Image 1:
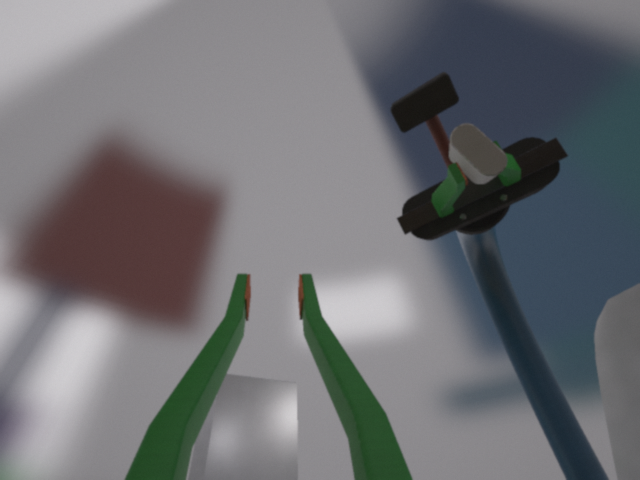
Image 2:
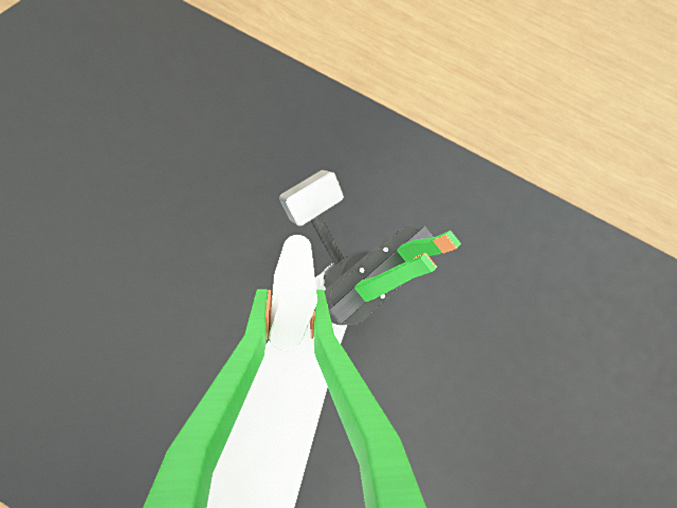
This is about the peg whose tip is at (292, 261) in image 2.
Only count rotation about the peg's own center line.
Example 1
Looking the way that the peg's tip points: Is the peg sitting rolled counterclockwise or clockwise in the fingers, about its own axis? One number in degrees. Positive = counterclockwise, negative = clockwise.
-16
